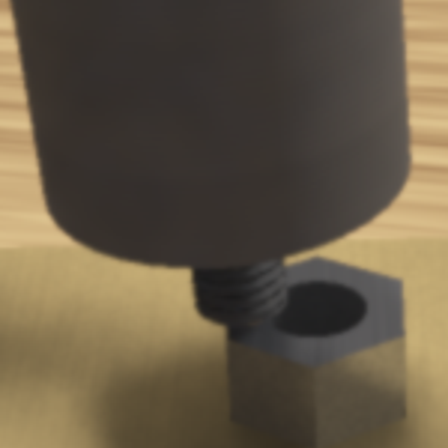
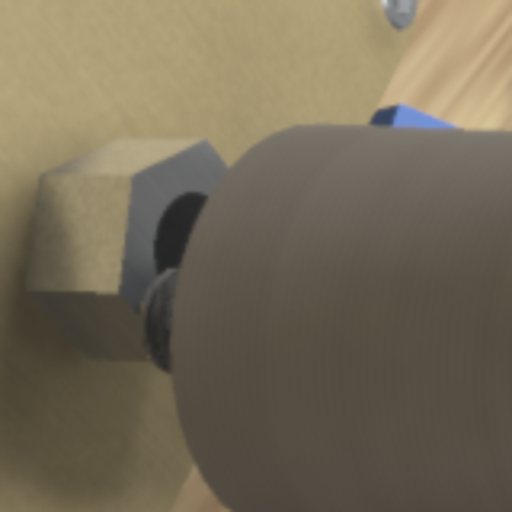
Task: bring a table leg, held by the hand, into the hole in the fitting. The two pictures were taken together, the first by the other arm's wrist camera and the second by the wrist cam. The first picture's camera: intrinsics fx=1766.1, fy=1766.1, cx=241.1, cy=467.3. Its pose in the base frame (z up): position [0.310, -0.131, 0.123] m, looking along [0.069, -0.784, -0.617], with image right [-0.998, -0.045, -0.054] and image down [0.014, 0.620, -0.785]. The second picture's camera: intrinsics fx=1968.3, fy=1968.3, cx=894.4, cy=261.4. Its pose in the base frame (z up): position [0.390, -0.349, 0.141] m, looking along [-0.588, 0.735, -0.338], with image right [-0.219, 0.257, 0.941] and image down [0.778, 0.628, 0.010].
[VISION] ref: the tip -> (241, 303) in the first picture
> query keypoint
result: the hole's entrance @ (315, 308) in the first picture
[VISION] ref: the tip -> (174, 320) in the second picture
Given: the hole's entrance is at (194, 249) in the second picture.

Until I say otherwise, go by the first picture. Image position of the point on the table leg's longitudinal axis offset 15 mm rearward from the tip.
(223, 141)
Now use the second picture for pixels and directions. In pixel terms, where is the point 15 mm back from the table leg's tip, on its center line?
(345, 331)
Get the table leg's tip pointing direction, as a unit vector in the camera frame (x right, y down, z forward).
[-0.93, -0.04, 0.36]
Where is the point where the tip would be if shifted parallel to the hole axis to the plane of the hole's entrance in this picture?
(162, 320)
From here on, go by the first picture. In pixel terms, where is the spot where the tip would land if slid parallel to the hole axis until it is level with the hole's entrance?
(242, 314)
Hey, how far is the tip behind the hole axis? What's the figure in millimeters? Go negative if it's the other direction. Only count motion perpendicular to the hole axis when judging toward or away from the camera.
0
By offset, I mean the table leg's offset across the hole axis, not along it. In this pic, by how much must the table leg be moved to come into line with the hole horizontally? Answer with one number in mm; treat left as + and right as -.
-6 mm
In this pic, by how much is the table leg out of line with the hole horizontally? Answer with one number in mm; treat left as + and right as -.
+6 mm
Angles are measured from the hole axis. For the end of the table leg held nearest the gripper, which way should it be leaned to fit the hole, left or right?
right
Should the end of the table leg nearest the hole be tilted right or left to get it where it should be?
left
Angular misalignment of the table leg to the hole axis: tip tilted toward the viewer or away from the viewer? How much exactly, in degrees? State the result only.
0°
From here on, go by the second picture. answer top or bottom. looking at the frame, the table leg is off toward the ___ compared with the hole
bottom
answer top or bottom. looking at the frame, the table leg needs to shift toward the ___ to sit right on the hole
top
